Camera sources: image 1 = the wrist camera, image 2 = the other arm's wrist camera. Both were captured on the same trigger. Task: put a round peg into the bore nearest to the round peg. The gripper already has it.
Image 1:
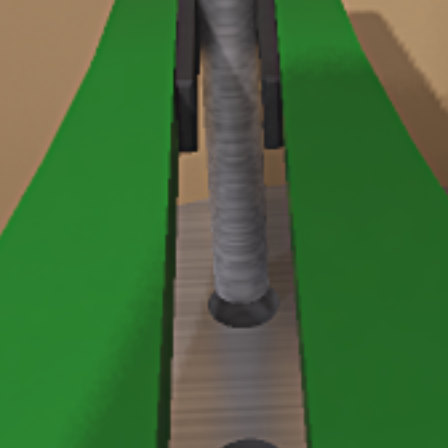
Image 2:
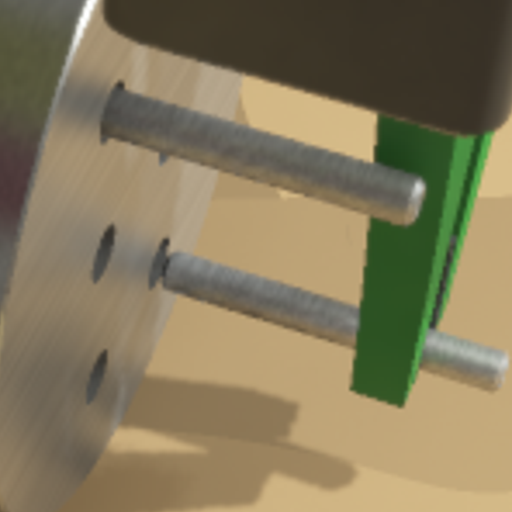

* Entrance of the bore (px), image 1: (243, 303)
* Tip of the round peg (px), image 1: (242, 290)
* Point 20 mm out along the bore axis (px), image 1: (235, 137)
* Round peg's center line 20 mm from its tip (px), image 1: (233, 123)
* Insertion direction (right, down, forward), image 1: [0.04, 0.89, 0.45]
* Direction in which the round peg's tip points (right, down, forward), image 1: [0.04, 0.89, 0.45]
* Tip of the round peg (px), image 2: (166, 268)
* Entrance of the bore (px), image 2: (158, 262)
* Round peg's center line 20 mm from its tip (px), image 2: (313, 314)
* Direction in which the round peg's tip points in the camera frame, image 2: [-0.92, -0.32, 0.21]
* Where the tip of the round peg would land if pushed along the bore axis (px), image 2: (158, 266)
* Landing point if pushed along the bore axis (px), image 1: (242, 298)

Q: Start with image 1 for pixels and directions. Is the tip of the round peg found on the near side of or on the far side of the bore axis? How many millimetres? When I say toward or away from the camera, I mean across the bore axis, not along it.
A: 1 mm to the far side
